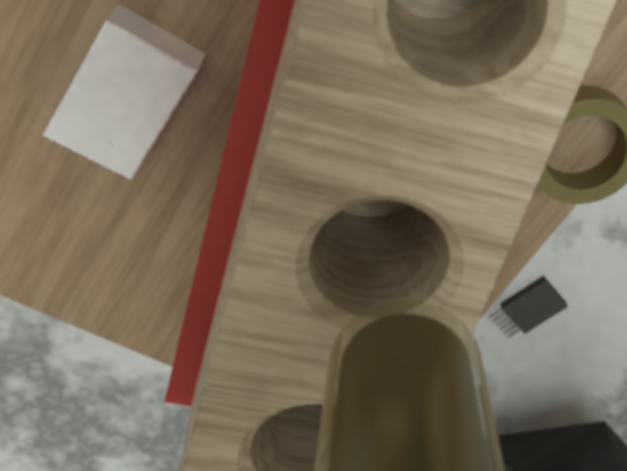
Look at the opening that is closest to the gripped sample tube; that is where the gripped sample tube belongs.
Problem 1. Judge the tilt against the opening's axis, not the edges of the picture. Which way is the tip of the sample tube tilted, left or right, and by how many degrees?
Right, 2.8 degrees

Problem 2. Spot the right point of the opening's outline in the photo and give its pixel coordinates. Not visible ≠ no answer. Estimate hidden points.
(451, 260)

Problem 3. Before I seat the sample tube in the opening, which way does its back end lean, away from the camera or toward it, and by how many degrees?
Toward the camera, by 10.4 degrees.

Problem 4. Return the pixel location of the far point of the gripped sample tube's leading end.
(410, 424)

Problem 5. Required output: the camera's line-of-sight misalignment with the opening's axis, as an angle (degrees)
35.5°

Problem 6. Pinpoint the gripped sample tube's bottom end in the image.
(405, 365)

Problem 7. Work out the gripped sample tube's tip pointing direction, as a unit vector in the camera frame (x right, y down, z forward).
[-0.02, -0.29, 0.96]

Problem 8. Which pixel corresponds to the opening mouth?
(380, 268)

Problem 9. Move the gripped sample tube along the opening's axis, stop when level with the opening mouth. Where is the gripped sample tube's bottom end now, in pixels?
(396, 292)

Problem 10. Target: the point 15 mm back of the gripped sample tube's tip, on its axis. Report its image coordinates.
(407, 432)

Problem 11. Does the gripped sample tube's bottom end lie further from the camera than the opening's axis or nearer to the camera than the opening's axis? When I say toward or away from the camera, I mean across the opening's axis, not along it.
Further

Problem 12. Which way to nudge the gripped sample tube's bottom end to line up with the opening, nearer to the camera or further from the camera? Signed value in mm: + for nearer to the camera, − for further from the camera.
4.9

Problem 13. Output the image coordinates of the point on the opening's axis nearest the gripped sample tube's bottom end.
(386, 339)
